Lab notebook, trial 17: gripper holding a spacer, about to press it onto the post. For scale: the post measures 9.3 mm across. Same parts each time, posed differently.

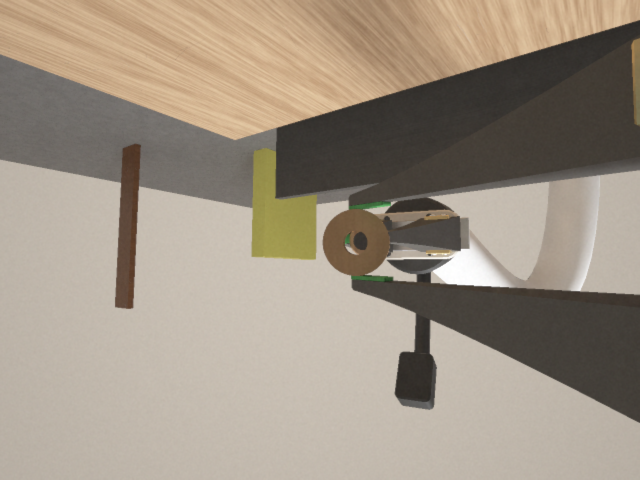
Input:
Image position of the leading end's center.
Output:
(356, 242)
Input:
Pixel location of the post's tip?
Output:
(362, 240)
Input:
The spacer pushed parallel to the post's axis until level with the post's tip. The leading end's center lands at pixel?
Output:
(362, 241)

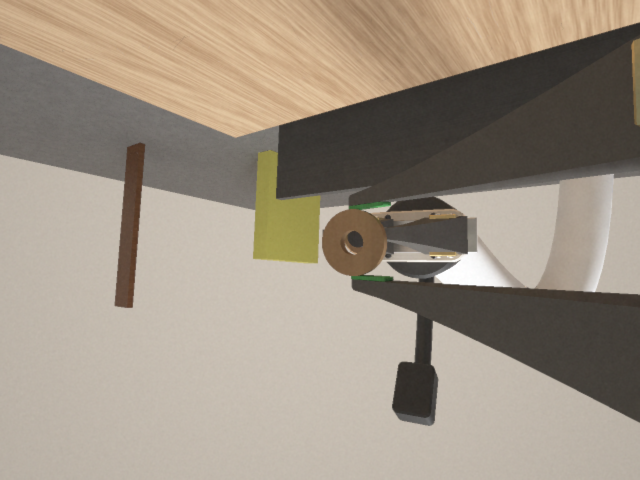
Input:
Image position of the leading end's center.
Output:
(355, 242)
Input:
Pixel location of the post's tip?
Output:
(357, 236)
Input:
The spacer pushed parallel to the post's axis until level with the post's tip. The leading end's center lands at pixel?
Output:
(357, 242)

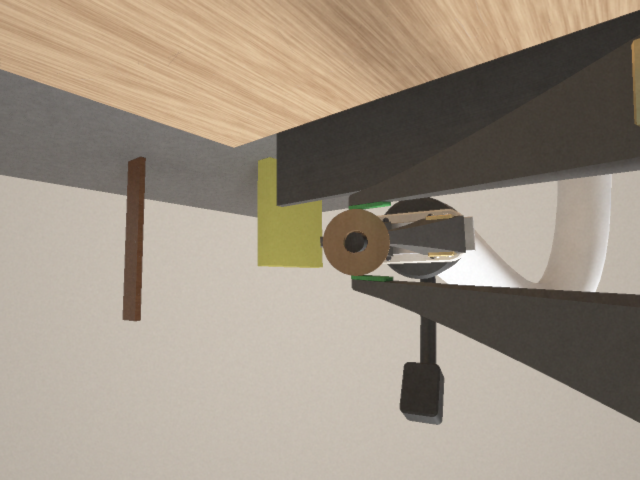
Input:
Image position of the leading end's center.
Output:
(356, 242)
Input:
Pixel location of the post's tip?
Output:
(353, 242)
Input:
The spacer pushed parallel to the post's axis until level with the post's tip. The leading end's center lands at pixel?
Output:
(359, 242)

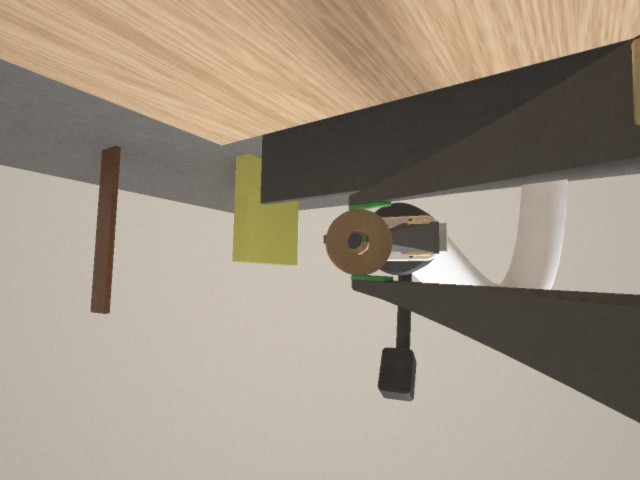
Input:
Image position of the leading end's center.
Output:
(357, 242)
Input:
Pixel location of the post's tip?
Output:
(353, 240)
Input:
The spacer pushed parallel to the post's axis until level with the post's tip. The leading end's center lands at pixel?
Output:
(362, 242)

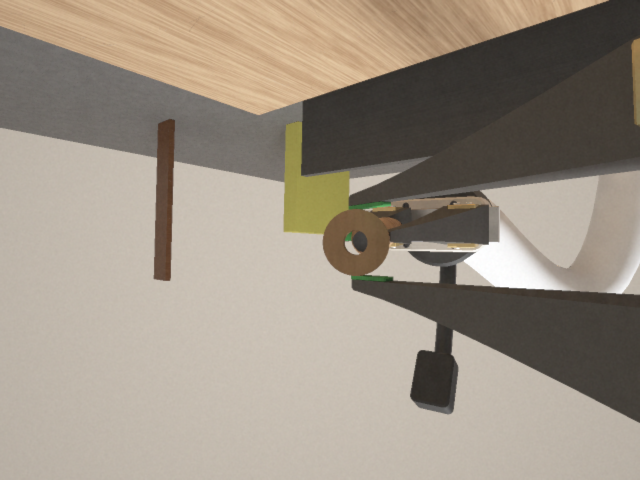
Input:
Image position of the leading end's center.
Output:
(356, 242)
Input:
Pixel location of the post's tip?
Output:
(363, 241)
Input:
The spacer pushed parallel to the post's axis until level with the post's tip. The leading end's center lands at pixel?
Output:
(357, 242)

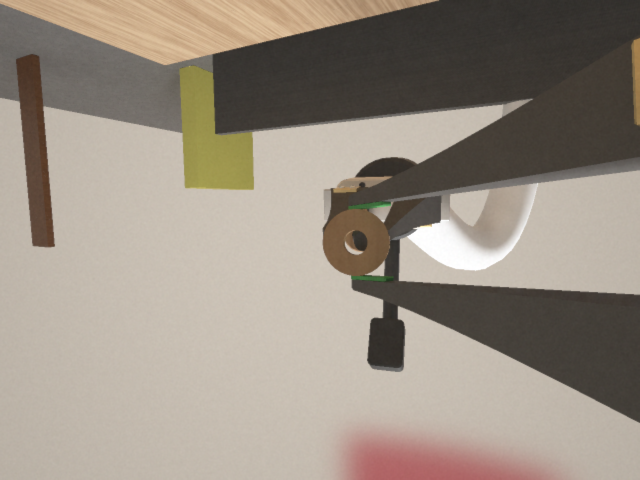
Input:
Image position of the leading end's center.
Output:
(356, 242)
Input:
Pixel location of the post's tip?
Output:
(364, 241)
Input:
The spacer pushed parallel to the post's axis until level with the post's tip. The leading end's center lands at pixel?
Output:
(355, 240)

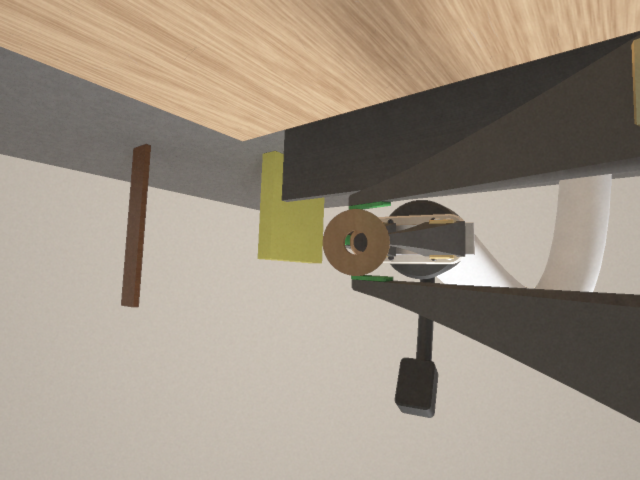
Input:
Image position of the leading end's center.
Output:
(356, 242)
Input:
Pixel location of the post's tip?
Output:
(362, 242)
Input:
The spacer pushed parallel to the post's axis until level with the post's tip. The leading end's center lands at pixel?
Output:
(362, 242)

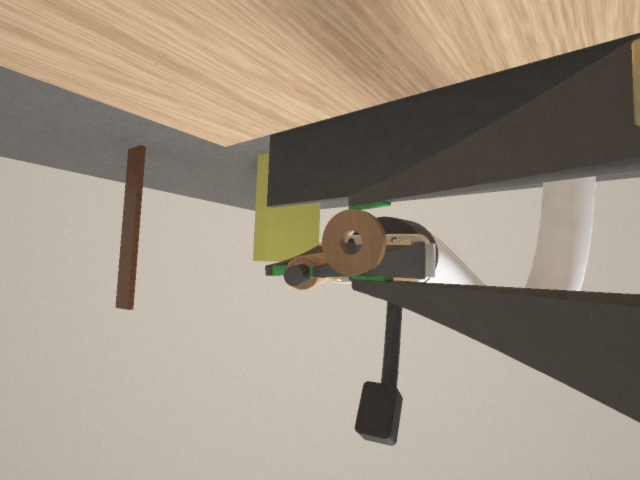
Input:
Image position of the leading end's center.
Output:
(355, 242)
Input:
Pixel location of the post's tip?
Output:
(293, 276)
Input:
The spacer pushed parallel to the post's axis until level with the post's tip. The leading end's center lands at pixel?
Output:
(356, 242)
